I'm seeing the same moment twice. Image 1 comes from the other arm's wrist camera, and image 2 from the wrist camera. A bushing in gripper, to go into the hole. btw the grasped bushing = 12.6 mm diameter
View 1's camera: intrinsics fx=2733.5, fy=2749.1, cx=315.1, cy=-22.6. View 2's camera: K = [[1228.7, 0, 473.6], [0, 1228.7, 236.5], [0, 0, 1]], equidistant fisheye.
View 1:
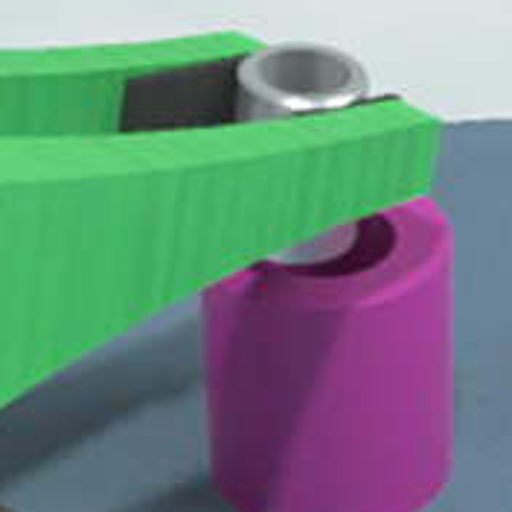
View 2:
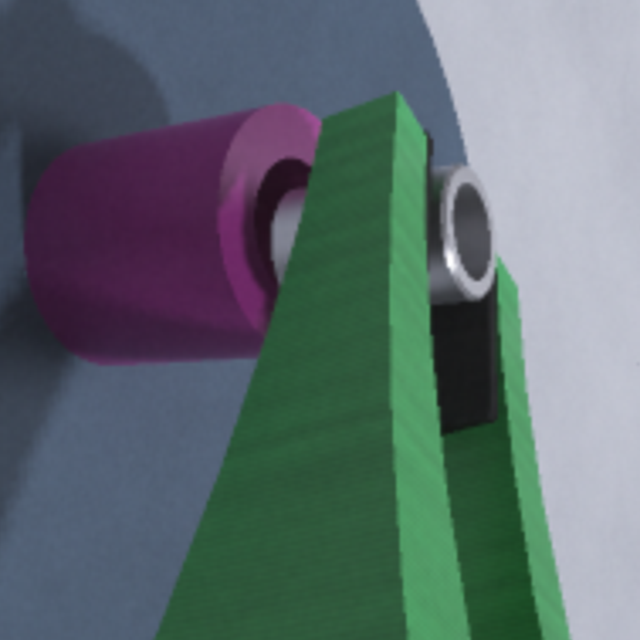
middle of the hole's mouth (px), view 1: (324, 238)
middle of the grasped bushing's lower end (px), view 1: (292, 228)
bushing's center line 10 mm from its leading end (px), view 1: (299, 140)
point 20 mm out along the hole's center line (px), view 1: (319, 62)
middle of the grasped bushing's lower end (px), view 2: (305, 252)
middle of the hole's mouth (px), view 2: (298, 228)
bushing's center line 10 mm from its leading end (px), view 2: (398, 241)
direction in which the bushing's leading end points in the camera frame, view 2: [-0.92, 0.12, 0.37]
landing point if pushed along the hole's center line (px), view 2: (282, 255)
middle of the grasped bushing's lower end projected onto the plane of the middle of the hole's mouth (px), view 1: (293, 253)
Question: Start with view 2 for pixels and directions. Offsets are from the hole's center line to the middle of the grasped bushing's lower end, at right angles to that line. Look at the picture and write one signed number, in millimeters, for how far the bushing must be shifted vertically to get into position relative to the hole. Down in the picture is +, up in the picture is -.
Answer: -2.5 mm
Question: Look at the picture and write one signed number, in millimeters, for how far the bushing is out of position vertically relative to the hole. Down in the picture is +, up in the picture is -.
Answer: +2.5 mm
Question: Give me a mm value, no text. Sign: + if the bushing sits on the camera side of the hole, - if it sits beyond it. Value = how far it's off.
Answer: 3.2
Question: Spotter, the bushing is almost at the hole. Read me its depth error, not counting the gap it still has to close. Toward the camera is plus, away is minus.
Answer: +3.2 mm
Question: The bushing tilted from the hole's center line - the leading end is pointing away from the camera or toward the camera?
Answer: toward
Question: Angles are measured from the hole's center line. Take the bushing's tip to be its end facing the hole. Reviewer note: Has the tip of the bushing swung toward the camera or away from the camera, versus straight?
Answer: The tip has swung 6° toward the camera.
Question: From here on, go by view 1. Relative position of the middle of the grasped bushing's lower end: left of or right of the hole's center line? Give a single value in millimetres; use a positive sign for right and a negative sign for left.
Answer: -3.2
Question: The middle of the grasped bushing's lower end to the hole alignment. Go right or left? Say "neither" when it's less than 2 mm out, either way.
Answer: right
